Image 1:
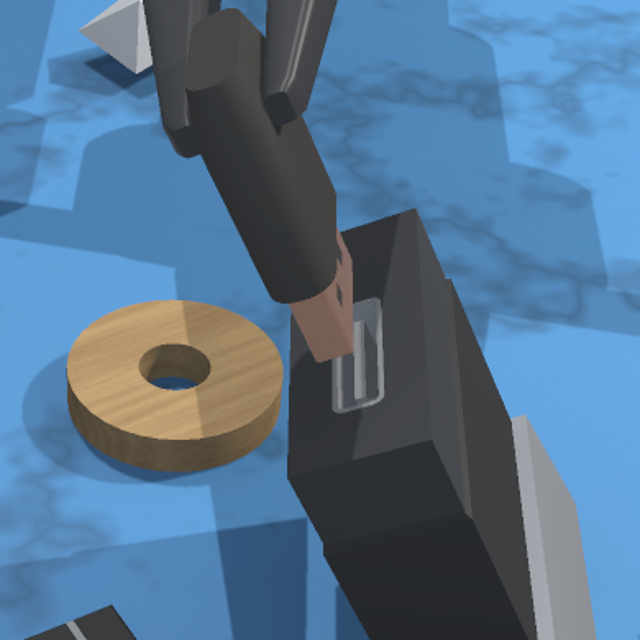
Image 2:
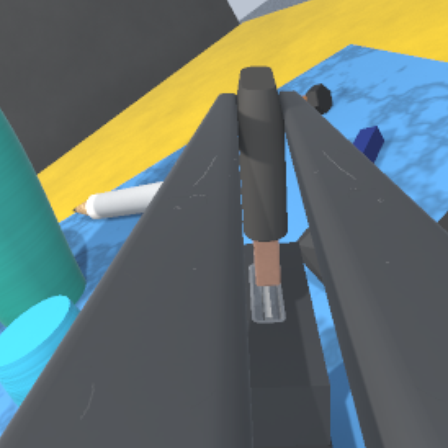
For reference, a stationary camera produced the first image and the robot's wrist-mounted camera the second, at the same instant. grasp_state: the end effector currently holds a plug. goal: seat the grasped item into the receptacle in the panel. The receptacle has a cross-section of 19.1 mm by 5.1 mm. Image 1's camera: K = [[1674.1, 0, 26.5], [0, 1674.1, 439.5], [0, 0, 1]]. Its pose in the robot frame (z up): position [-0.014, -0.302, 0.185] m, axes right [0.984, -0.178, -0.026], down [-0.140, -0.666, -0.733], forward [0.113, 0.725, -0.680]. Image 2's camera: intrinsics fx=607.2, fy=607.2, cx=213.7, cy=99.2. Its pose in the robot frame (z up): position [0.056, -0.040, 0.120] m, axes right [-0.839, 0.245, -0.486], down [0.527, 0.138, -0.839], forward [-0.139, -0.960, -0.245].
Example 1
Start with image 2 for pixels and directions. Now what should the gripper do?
It's lined up and straight, so slide it straight in.
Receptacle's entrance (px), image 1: (357,354)
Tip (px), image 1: (335,310)
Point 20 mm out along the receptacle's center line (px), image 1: (297,231)
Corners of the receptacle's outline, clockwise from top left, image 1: (336,312), (375,300), (379,399), (337,410)
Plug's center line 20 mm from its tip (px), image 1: (274,181)
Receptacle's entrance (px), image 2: (266,290)
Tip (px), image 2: (265,259)
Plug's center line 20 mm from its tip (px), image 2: (261,168)
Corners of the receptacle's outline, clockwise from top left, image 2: (251,265), (275,264), (282,319), (255,320)
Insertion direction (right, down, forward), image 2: [0.05, 0.96, 0.29]
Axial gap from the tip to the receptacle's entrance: 7.3 mm
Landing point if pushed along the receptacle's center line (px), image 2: (266,290)
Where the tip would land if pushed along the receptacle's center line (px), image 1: (356,354)
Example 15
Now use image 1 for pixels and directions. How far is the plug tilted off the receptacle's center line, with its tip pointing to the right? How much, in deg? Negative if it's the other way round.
-1
